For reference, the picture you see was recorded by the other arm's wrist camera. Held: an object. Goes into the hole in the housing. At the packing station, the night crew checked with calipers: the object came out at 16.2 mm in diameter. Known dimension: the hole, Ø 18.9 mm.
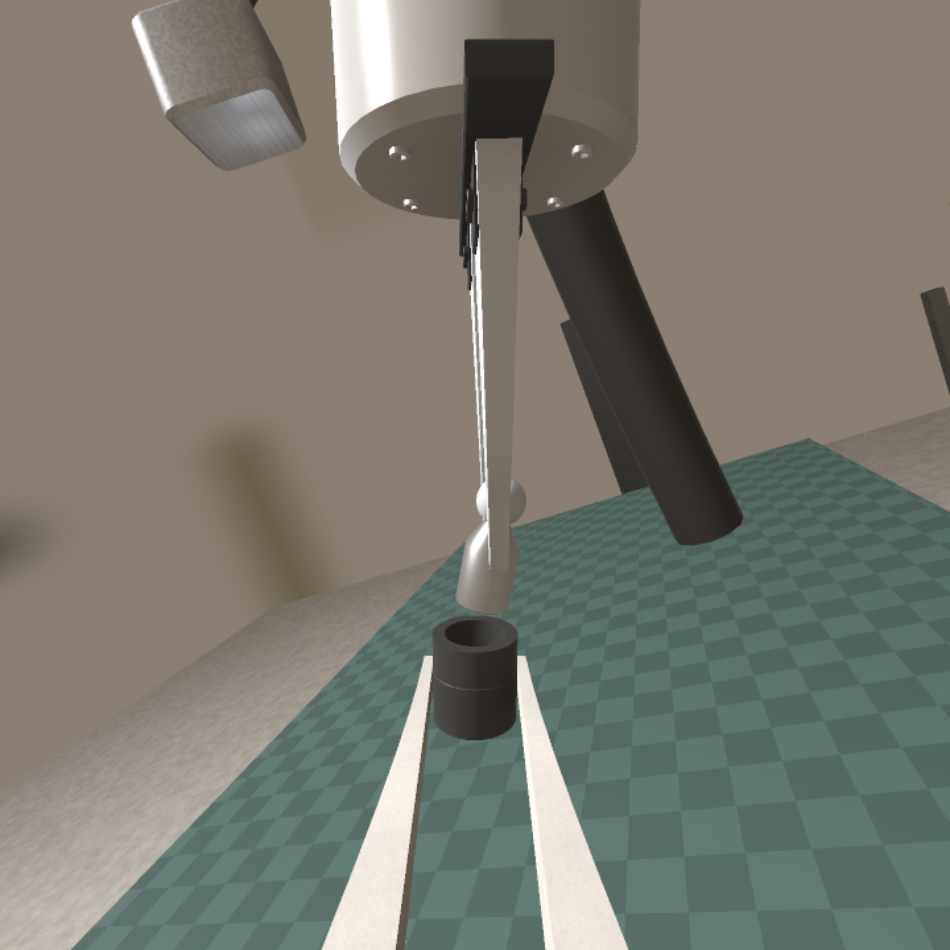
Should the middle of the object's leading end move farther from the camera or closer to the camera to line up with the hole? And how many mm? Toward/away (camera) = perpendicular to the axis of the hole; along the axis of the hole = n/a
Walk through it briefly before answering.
Leading end at (481, 603), hole at (474, 632)
Gap along the axis ≈ 10.5 mm
Pushed straight in, it lands at (481, 636)
Its miss has a component of 3.6 px closer to the camera
Scale that way ≈ 1.44 px/mm
Offset = 3.6 / 1.44 = 2.5 mm
=> farther, 2.5 mm
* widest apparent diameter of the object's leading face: 50 px
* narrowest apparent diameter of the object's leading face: 20 px
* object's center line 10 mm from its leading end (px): (487, 571)
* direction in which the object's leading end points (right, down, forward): [-0.17, 0.97, 0.18]
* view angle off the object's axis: 67°
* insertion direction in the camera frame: [0.00, 0.99, 0.15]
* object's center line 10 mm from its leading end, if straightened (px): (481, 570)
